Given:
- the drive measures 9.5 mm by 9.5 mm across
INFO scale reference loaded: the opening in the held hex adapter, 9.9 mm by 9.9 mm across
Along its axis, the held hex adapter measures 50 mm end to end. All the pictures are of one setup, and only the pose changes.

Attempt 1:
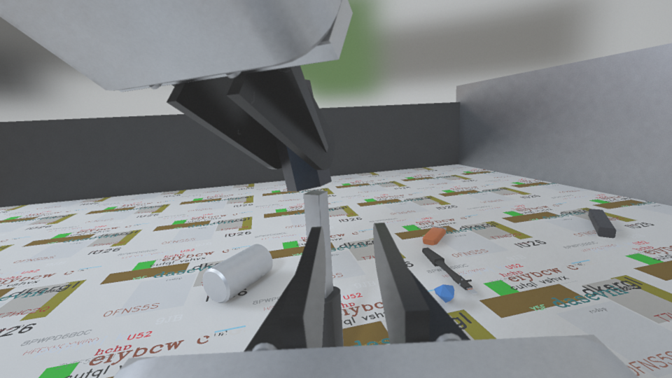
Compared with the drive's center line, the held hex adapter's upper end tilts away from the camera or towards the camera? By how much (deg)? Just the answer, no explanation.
away, 5°
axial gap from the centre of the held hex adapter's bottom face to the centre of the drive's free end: 4 mm

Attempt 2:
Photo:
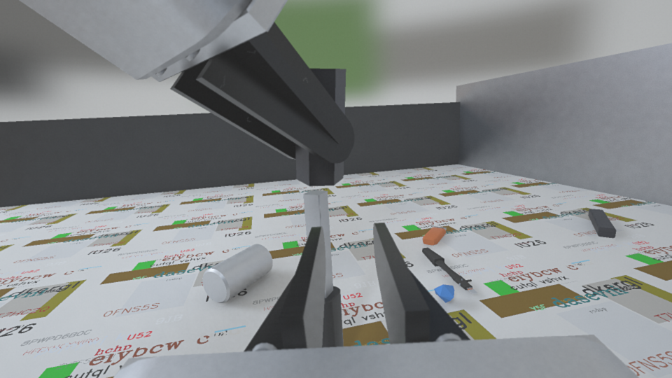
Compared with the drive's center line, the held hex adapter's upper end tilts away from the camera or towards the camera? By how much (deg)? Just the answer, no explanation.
towards, 9°
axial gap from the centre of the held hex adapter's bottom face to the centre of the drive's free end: 8 mm

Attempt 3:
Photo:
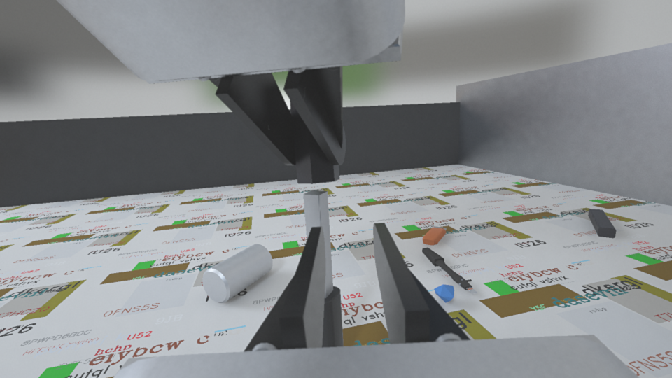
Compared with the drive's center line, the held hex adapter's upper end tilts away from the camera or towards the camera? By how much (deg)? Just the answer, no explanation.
away, 6°
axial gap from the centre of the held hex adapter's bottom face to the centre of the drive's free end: 5 mm

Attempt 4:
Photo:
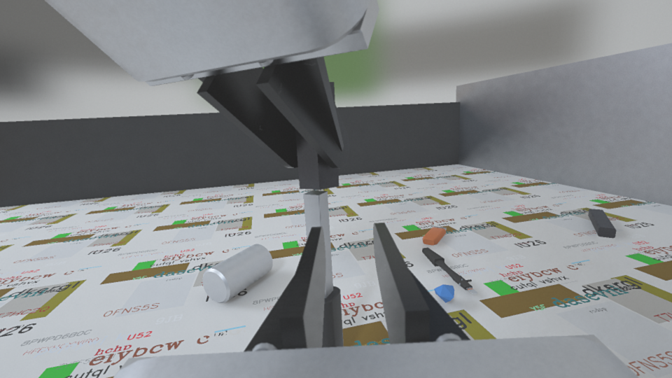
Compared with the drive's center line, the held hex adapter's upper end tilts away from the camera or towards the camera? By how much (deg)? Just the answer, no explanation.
away, 2°
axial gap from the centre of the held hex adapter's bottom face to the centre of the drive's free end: 3 mm

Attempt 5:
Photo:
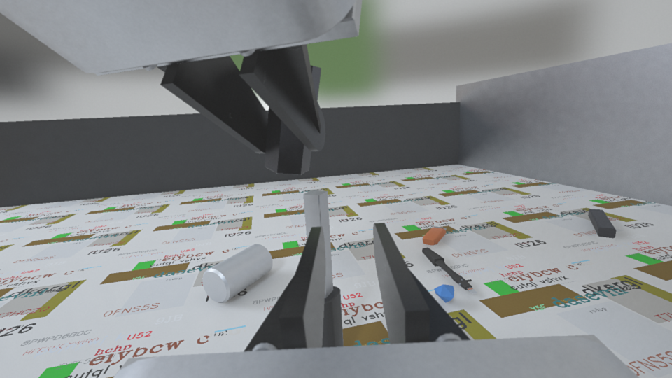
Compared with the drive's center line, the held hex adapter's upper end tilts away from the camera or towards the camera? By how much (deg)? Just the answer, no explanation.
towards, 8°
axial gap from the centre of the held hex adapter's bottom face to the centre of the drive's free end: 13 mm

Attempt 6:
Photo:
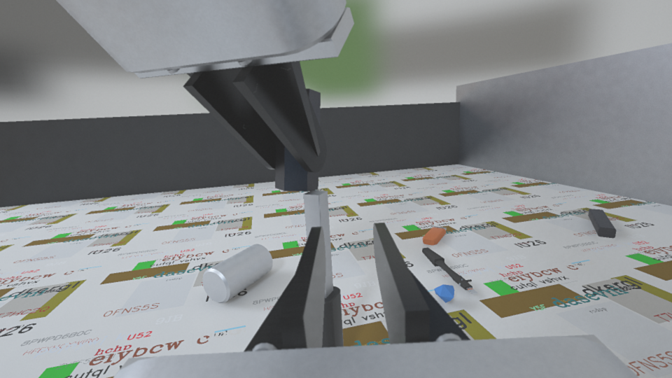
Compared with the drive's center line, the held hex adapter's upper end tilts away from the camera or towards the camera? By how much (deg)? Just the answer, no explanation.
away, 4°
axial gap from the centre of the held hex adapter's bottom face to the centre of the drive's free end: 1 mm

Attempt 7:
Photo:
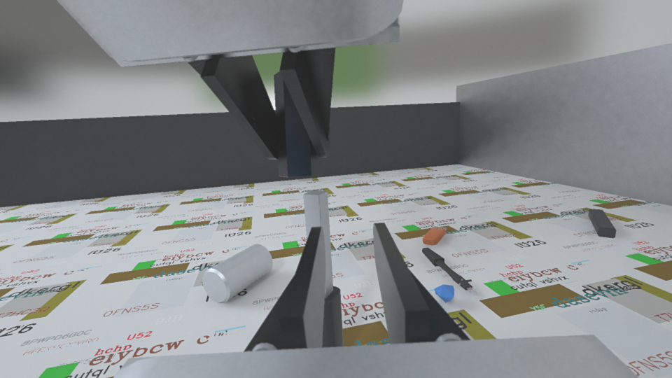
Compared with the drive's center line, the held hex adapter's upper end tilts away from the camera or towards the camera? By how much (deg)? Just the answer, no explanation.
away, 6°
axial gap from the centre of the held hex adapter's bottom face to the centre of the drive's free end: 9 mm

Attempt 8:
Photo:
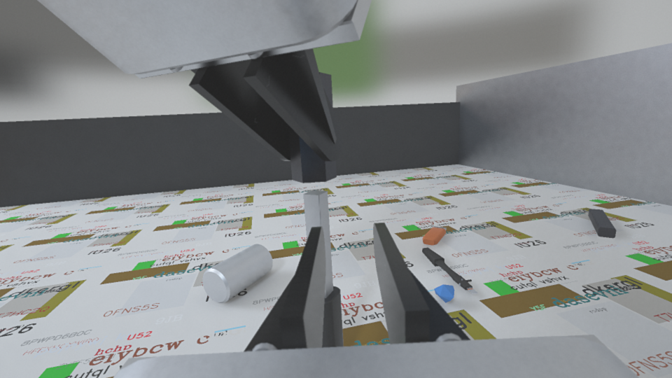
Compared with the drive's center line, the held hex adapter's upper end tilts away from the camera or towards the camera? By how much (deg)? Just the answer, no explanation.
0°
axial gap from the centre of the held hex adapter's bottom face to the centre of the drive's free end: 7 mm
